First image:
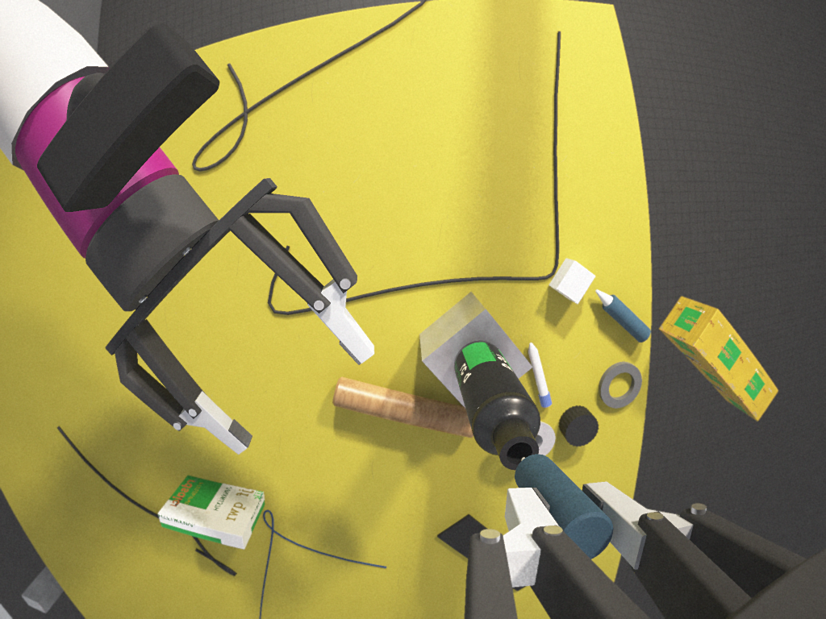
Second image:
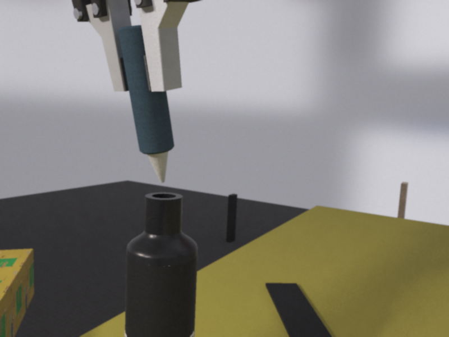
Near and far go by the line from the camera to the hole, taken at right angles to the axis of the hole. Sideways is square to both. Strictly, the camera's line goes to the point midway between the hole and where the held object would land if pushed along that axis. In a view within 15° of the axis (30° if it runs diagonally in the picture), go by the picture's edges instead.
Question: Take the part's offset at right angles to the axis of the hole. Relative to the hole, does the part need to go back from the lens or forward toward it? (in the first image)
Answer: Back from the lens, 1 mm.
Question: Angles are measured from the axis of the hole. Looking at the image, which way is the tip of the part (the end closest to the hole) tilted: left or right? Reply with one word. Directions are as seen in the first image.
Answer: left
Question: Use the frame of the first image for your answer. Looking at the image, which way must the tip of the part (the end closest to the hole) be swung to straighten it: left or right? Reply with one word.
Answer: right
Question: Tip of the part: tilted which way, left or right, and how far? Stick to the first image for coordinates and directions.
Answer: 6° to the left
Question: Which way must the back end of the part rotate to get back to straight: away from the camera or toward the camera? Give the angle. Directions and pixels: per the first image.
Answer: Away from the camera, 13°
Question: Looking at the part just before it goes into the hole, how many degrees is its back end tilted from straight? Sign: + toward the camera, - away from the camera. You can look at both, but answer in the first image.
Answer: +13°
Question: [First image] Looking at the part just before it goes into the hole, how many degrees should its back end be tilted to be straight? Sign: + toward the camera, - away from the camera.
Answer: -13°
